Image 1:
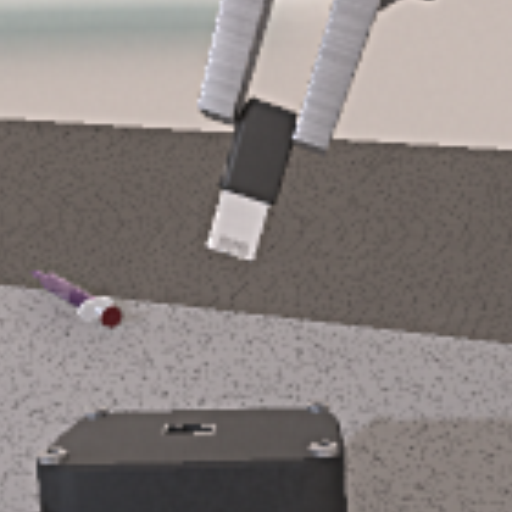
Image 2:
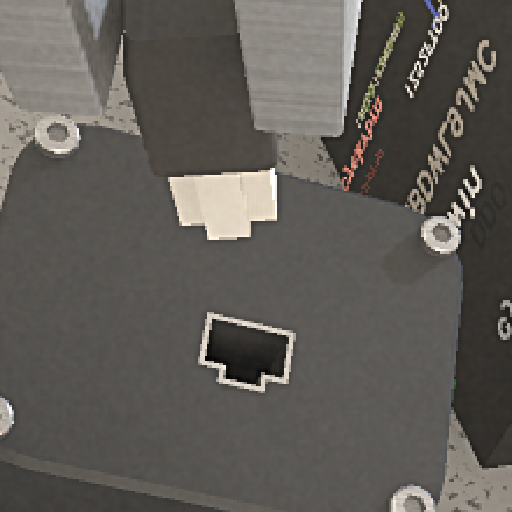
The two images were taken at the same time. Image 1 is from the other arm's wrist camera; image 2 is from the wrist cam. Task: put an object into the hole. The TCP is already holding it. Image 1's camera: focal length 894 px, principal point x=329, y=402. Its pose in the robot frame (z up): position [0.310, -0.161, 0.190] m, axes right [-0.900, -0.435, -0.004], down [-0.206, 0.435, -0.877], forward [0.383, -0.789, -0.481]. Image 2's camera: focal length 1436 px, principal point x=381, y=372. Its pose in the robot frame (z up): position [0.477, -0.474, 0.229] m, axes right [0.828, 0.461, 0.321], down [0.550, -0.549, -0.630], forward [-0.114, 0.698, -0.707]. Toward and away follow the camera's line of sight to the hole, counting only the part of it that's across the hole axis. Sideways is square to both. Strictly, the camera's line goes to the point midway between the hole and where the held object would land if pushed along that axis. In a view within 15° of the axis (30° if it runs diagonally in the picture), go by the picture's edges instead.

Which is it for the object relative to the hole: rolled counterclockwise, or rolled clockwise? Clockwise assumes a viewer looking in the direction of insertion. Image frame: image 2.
counterclockwise
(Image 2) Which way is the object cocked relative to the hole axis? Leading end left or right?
right
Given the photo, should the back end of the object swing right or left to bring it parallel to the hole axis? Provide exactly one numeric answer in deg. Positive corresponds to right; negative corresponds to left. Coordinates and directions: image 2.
18
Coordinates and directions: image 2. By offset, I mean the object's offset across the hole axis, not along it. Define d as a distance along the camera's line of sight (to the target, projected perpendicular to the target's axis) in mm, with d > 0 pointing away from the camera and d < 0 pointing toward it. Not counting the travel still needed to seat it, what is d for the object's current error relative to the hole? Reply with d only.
-6.3
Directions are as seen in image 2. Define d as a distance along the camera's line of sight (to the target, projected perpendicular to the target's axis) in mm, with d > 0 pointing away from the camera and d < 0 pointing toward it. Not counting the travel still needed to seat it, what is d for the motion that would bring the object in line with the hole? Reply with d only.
6.3
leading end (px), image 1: x=229, y=253
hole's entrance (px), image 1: x=188, y=429
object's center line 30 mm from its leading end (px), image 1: x=262, y=138
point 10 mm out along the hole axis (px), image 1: x=187, y=392
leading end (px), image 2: x=228, y=200
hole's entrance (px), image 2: x=247, y=348
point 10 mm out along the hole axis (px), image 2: x=262, y=321
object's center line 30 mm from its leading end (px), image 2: x=197, y=45
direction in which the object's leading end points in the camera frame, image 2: [0.01, 0.42, 0.91]
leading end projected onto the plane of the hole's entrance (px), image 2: x=164, y=349
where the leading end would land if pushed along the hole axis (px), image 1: x=236, y=425
